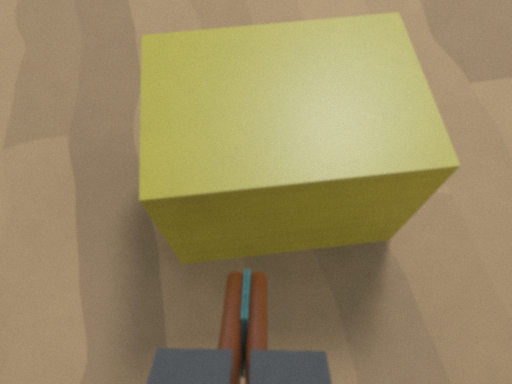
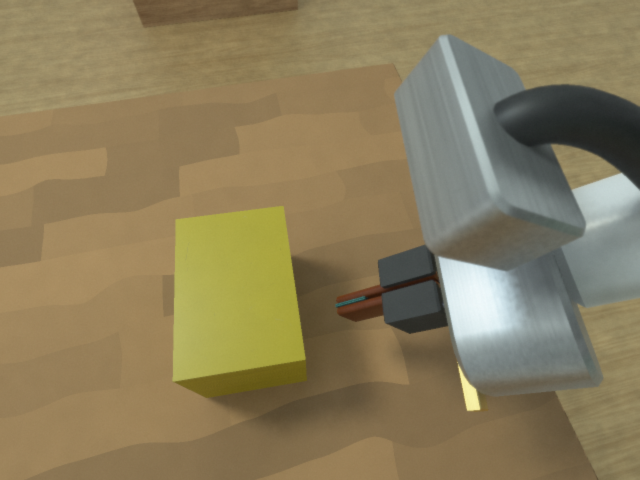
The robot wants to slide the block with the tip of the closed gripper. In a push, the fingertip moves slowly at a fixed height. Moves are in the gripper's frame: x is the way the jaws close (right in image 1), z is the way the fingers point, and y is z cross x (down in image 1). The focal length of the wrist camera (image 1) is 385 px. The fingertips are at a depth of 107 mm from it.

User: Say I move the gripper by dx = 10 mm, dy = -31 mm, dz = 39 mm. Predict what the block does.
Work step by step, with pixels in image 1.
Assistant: The push goes from (247, 296) to (281, 145).
In image 1, it goes mostly up.
The center of mass is at (280, 149). Projected to the push's height, it's at (283, 124).
The push's line passes through the center of mass.
Pushing up, through the center of mass, slides it with almost no turn.
Answer: It slides along with almost no turn.
